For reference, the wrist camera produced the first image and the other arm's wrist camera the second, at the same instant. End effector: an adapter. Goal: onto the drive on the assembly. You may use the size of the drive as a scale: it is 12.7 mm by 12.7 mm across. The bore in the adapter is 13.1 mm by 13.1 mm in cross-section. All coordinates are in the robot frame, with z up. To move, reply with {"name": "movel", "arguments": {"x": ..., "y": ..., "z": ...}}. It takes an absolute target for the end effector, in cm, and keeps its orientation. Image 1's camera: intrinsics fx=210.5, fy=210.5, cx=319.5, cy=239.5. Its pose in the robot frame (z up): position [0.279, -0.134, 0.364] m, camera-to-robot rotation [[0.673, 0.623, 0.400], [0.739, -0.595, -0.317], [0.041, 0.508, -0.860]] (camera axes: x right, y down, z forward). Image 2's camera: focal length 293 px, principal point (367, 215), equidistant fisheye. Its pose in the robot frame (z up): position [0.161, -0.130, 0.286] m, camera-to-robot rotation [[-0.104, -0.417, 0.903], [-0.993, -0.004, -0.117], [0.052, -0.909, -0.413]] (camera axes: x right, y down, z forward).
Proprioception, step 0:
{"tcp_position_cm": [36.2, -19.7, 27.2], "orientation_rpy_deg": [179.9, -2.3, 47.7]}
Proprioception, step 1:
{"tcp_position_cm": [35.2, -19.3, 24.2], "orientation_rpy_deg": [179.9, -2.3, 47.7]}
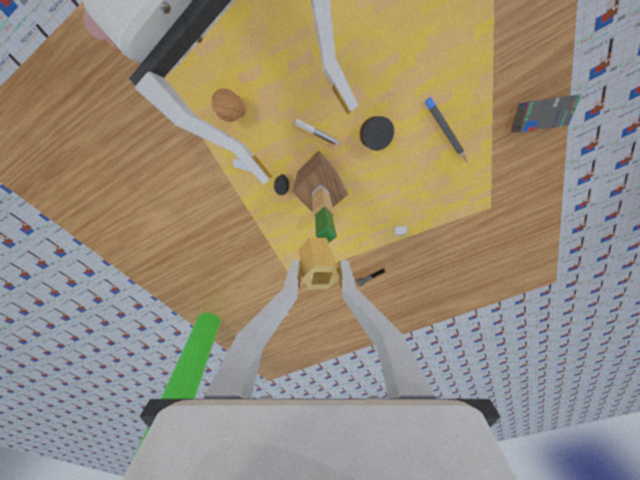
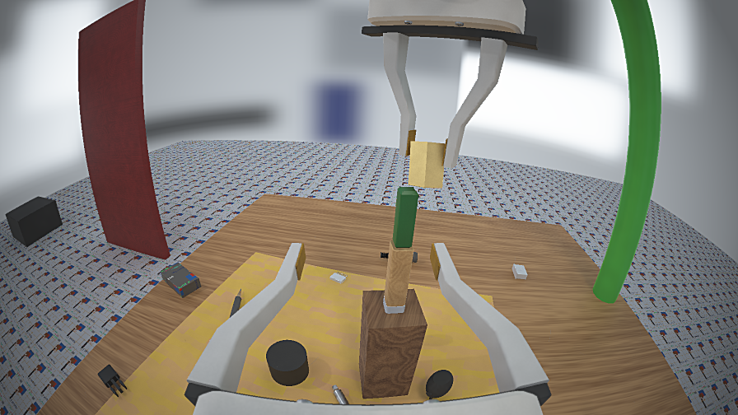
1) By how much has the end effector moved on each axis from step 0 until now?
[-1.0, 0.4, -3.0]
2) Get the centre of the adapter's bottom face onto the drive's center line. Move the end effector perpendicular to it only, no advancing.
{"name": "movel", "arguments": {"x": 35.1, "y": -18.0, "z": 24.2}}
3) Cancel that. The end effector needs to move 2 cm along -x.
{"name": "movel", "arguments": {"x": 33.2, "y": -19.3, "z": 24.2}}
